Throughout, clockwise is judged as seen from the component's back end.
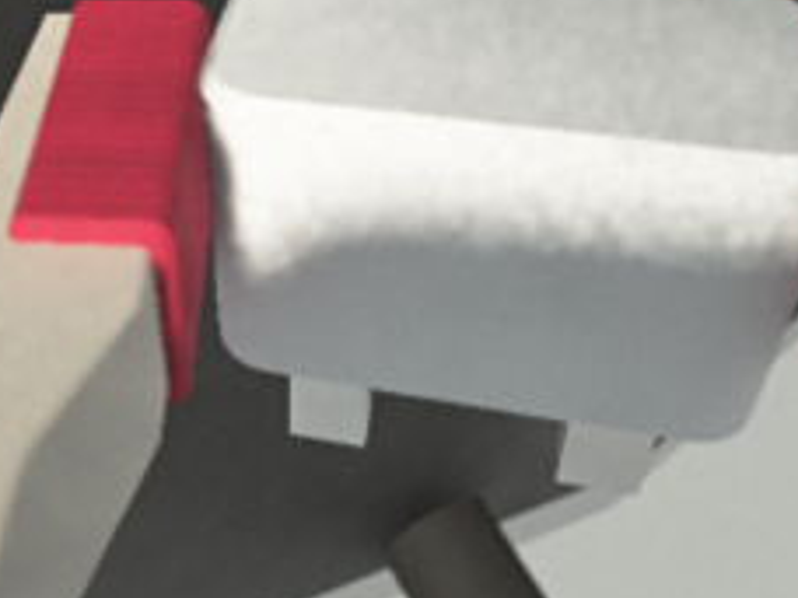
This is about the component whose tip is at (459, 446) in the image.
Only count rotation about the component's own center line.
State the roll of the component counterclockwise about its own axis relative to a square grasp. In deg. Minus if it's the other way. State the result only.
-9
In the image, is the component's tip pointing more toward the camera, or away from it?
Away
